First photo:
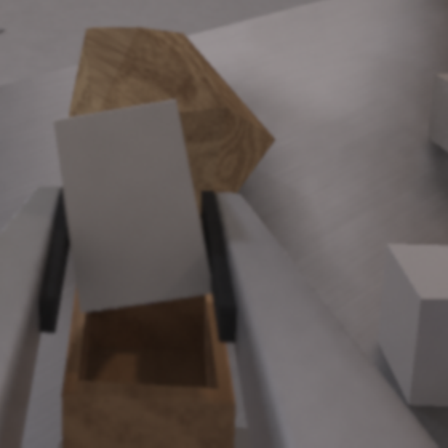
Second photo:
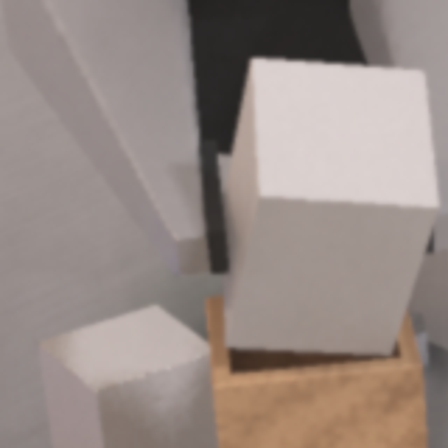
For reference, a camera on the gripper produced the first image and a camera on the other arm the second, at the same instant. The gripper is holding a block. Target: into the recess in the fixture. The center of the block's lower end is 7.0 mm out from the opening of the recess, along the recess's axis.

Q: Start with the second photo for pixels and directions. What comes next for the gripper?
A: Swing the block's rear end 12° left and 29° to the far side, pivoting on its leading end. Move the block 1.5 mm to the far side. Then push it straight in.

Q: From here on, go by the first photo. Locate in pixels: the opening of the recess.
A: [146, 333]

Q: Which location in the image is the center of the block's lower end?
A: [148, 291]

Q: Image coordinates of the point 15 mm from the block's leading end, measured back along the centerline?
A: [133, 198]

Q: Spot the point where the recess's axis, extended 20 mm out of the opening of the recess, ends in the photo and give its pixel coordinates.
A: [148, 227]

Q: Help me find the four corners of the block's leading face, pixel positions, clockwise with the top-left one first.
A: [94, 289], [207, 272], [213, 293], [80, 313]

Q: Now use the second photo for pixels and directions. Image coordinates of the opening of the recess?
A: [309, 328]

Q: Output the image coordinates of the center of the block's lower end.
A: [304, 284]

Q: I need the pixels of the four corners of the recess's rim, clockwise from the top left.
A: [223, 301], [383, 285], [401, 357], [230, 374]

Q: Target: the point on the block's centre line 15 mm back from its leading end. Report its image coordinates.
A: [323, 210]

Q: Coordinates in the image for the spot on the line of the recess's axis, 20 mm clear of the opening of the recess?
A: [297, 184]

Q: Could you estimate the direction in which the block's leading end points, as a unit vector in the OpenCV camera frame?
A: [-0.18, 0.54, 0.82]

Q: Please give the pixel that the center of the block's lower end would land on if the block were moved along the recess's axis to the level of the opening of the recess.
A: [308, 333]

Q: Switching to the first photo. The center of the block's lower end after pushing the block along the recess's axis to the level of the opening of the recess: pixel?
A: [148, 326]

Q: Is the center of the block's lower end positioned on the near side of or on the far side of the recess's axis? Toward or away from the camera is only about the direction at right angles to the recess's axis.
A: Far side

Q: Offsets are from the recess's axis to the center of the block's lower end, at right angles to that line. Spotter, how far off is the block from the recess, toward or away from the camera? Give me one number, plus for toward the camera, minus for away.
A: -1.5 mm
